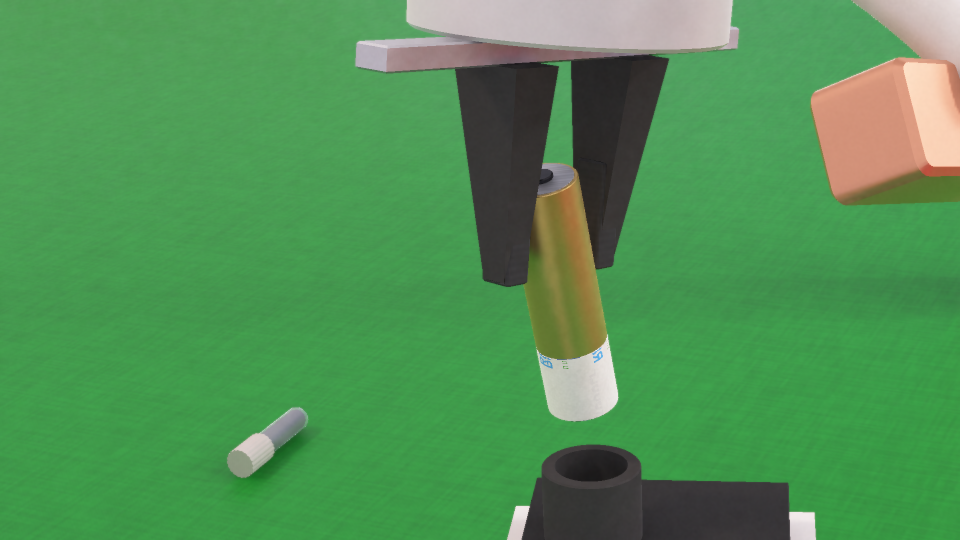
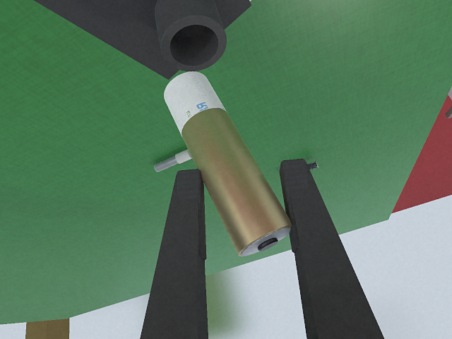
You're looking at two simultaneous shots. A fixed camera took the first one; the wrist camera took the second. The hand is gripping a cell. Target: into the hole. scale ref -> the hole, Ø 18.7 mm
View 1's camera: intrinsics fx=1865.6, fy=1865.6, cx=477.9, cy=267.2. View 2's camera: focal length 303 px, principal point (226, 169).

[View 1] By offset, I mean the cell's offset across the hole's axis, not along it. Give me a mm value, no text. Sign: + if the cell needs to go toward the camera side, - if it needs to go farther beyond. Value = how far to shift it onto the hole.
10.5

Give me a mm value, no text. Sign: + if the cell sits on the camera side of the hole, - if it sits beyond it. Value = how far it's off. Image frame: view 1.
-10.5

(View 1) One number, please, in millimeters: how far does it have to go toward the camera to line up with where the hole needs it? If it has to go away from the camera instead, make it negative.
+10.5 mm

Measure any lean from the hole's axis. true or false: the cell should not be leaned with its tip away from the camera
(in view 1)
true

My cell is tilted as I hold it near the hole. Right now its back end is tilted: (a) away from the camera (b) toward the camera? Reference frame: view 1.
b

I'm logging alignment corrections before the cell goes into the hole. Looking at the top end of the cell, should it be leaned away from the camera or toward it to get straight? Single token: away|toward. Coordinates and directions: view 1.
away

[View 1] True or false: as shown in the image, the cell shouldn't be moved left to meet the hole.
True

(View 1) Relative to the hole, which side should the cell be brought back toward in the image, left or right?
Right

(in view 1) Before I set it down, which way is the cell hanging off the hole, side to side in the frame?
Left

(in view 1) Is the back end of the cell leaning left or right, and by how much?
Left, 8°

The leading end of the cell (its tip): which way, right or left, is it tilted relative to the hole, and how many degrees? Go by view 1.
Right, 8°

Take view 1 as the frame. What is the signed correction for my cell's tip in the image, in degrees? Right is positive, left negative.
-8°
